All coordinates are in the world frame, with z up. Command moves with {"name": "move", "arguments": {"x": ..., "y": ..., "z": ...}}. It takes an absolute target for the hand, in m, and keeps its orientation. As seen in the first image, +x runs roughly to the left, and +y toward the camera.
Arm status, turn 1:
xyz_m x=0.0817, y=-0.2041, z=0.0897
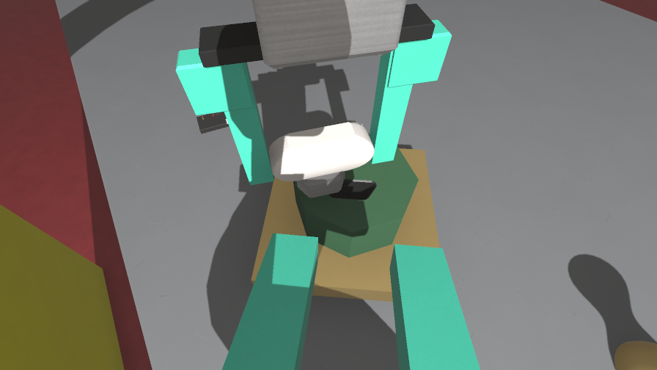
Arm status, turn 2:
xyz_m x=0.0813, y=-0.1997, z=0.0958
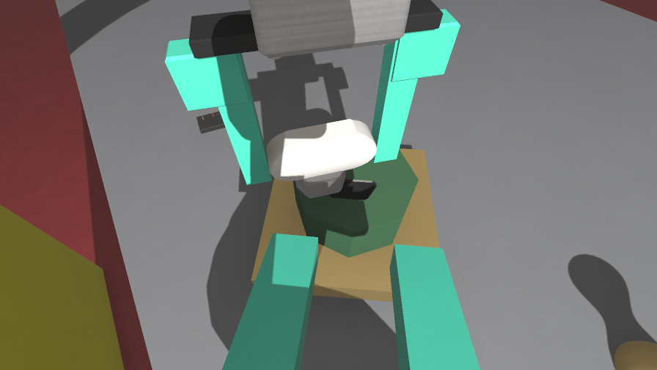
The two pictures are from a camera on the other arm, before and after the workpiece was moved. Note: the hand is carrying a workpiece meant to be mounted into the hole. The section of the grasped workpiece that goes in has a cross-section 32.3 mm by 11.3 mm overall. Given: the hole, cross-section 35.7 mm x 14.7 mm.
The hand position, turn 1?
x=0.0817, y=-0.2041, z=0.0897

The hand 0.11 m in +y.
{"name": "move", "arguments": {"x": 0.0813, "y": -0.0897, "z": 0.0958}}
